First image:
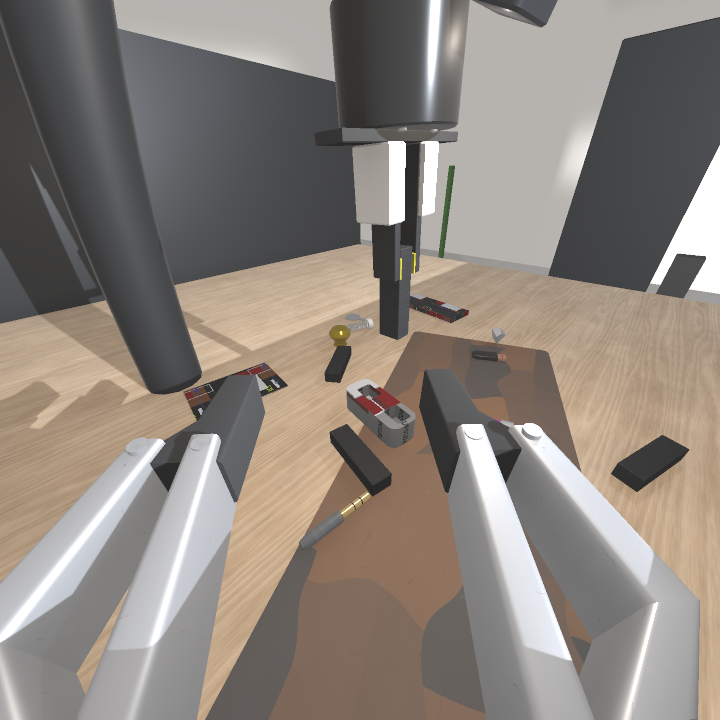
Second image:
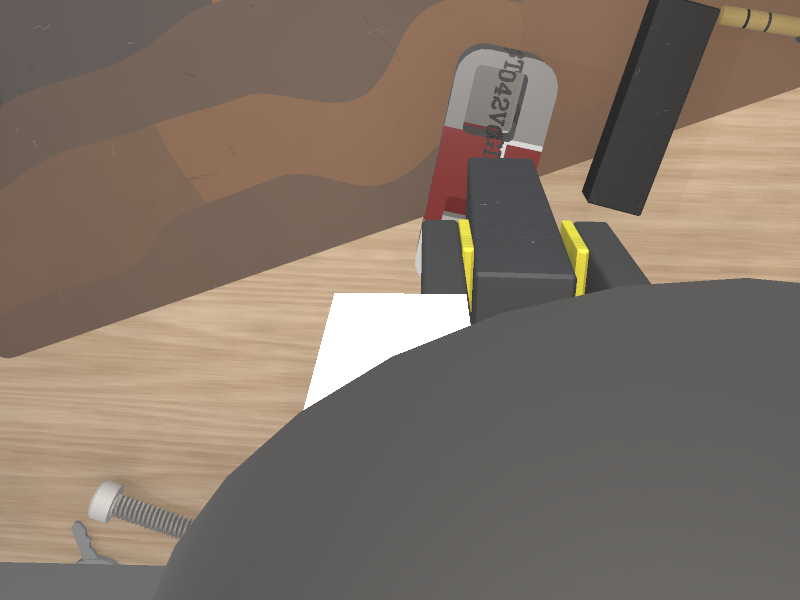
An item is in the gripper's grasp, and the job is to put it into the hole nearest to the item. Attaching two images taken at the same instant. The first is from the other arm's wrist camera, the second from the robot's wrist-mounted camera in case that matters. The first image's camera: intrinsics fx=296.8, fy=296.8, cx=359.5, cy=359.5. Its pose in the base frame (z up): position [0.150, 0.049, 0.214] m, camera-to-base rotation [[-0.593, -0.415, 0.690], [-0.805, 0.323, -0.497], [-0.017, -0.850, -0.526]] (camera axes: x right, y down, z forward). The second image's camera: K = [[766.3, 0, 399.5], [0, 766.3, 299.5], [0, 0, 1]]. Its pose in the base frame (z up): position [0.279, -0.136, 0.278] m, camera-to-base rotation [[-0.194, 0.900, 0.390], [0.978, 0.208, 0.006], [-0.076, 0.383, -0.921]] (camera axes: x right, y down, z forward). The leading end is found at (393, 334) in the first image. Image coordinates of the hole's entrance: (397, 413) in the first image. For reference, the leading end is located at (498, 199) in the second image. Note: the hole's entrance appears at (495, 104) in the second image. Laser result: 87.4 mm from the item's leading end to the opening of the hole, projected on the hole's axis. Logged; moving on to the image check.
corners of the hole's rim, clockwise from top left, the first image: (382, 411), (395, 404), (411, 416), (398, 424)
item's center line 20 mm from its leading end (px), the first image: (394, 313)
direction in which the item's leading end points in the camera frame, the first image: [0.04, 0.86, 0.52]
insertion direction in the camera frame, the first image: [0.02, 0.85, 0.53]
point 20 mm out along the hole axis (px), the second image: (497, 113)
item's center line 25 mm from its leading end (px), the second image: (503, 232)
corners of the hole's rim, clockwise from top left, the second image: (477, 63), (529, 74), (512, 143), (461, 132)
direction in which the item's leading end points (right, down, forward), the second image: [0.07, -0.41, 0.91]
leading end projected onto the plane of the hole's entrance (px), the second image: (487, 134)
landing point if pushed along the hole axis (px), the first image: (390, 408)
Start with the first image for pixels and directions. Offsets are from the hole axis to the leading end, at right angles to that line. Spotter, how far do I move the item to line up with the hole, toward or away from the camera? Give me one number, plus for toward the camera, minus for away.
+7.6 mm
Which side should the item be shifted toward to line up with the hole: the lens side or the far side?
the lens side
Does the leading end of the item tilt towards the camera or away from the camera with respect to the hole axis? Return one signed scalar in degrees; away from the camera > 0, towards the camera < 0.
0
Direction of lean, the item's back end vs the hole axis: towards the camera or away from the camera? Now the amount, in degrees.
0°
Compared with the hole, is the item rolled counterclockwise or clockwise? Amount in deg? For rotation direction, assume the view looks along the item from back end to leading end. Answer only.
11° counterclockwise
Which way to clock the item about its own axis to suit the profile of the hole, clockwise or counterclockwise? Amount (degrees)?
11° clockwise
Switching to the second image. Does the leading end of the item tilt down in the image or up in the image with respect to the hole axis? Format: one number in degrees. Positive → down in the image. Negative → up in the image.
-1
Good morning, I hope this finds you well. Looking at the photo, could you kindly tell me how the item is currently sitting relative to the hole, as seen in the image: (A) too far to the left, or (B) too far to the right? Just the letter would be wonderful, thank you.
A
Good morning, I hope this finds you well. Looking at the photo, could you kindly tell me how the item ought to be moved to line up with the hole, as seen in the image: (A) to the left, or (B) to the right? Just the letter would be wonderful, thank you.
B
